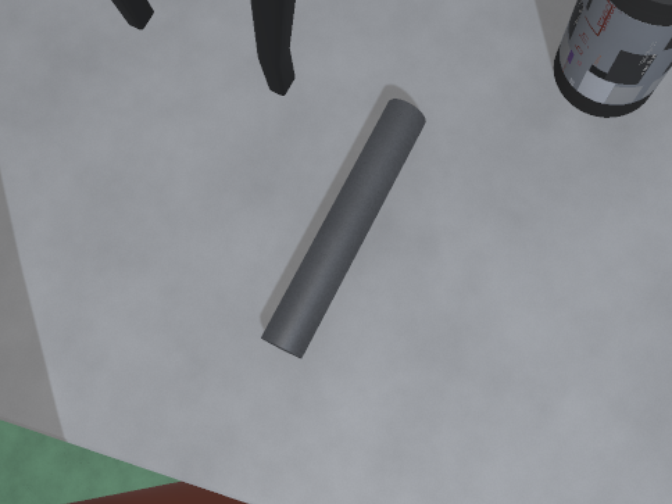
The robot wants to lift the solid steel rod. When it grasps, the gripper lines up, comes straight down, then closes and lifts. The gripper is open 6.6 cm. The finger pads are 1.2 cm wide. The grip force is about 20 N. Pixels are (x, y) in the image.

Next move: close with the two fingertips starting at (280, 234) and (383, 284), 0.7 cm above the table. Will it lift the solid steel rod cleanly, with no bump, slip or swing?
Yes
